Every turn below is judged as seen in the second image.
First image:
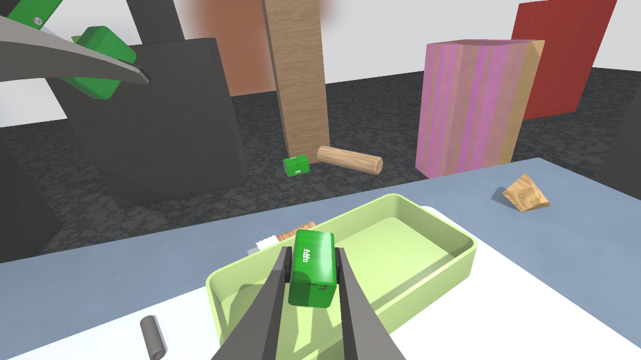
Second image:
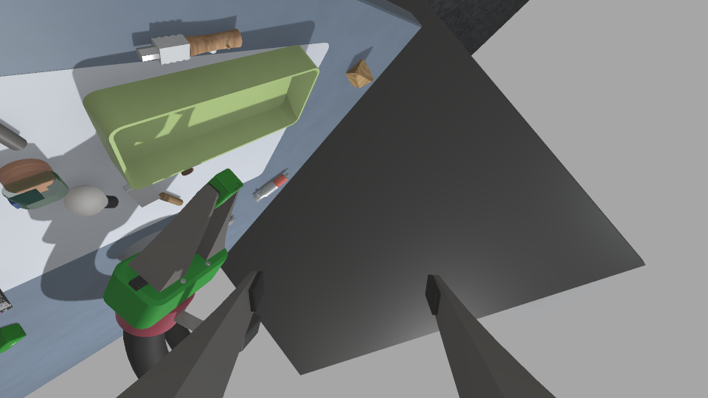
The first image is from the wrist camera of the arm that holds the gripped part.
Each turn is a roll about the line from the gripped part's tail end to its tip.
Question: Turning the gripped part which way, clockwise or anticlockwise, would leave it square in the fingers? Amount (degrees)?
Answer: clockwise, 8 degrees
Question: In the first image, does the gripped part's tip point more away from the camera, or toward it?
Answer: away
